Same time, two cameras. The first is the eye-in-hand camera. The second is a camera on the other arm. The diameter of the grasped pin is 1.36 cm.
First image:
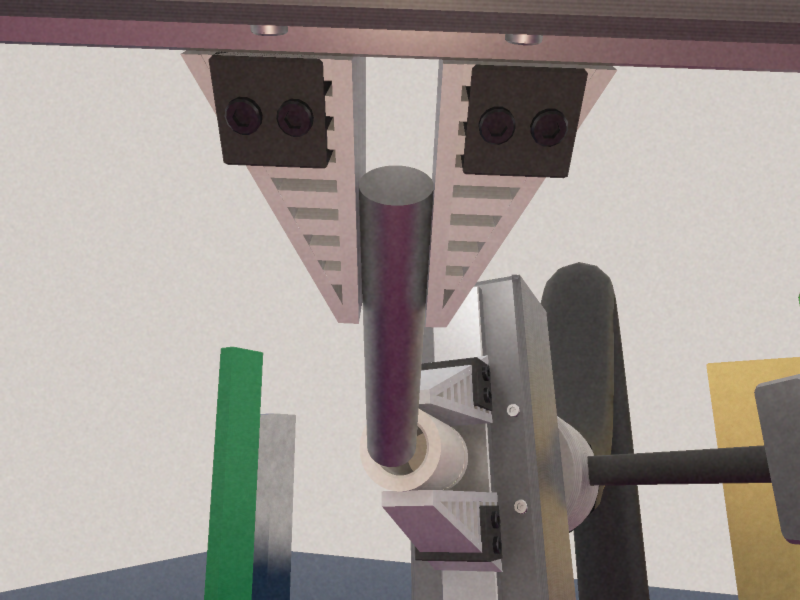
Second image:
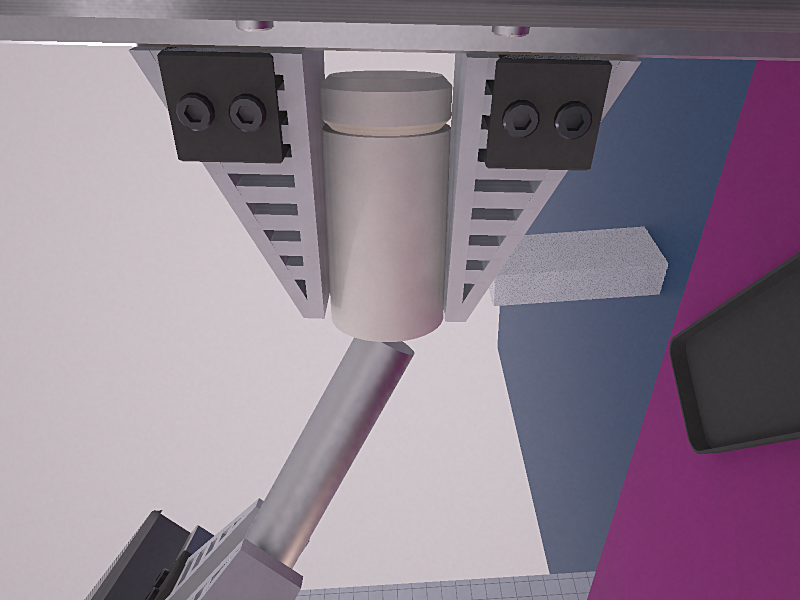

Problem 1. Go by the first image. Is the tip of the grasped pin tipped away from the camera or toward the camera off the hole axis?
Away

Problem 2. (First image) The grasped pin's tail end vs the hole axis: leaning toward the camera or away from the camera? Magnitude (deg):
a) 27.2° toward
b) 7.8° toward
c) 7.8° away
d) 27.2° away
b

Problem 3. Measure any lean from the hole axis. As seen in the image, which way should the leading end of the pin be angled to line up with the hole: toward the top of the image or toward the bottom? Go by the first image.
top

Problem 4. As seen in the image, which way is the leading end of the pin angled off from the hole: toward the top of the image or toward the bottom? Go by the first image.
bottom

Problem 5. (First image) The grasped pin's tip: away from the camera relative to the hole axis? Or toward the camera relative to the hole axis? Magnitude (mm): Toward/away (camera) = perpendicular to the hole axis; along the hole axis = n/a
Away, 0.5 mm

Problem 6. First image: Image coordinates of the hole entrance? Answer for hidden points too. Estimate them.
[399, 446]

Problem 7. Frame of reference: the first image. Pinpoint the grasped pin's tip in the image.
[391, 445]

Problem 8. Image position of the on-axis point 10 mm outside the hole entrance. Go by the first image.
[389, 444]

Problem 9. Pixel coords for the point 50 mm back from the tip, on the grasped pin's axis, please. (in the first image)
[393, 317]

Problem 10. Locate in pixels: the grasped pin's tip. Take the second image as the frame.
[388, 338]

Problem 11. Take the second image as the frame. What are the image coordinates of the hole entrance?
[387, 314]

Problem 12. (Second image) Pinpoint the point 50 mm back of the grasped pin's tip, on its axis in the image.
[285, 521]

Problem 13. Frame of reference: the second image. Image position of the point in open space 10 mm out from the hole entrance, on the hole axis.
[387, 354]

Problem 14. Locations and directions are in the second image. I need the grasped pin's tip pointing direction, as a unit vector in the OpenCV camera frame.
[0.48, -0.87, -0.13]

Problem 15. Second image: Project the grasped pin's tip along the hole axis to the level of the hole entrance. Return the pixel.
[387, 313]

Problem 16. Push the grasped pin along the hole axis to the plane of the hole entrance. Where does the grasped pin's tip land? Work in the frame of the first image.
[397, 447]

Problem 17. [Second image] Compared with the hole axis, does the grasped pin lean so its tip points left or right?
Right
